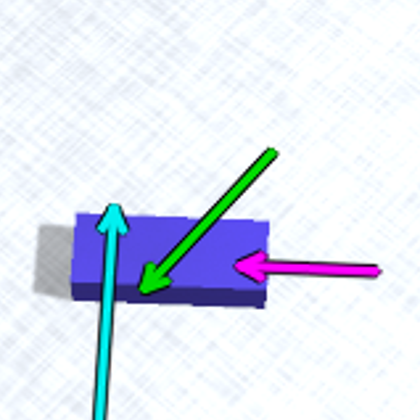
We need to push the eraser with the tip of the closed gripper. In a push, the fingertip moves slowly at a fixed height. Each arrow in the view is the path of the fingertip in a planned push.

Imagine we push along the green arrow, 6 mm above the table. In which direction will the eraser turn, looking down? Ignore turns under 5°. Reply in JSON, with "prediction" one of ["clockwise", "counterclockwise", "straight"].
{"prediction": "clockwise"}
